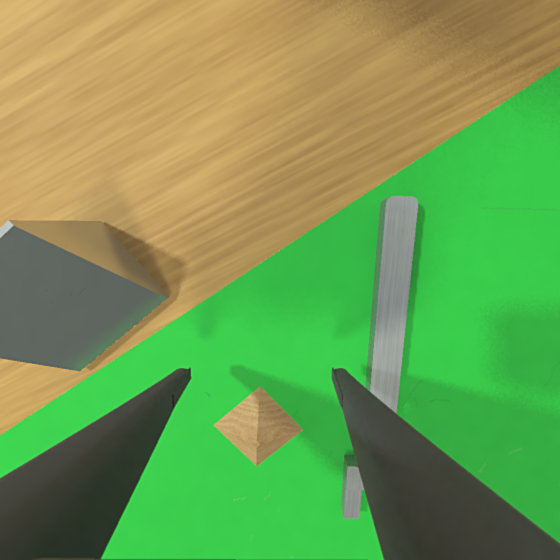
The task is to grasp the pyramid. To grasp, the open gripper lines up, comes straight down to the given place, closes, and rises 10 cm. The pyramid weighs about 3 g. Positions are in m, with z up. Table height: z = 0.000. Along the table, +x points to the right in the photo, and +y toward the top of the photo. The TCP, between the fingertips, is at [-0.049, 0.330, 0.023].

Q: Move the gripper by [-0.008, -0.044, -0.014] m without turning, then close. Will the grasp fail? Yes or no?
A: Yes

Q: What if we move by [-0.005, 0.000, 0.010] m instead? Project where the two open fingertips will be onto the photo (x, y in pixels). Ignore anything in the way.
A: [171, 385] and [324, 385]

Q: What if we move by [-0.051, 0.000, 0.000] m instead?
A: [71, 372] and [211, 372]
